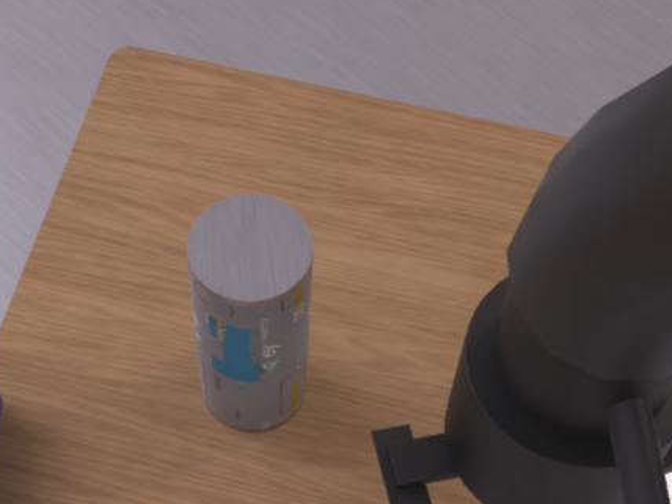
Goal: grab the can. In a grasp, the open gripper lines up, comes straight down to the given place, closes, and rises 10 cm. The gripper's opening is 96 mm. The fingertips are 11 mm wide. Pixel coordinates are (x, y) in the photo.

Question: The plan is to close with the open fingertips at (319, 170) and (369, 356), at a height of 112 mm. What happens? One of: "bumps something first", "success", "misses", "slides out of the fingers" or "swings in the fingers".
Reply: misses
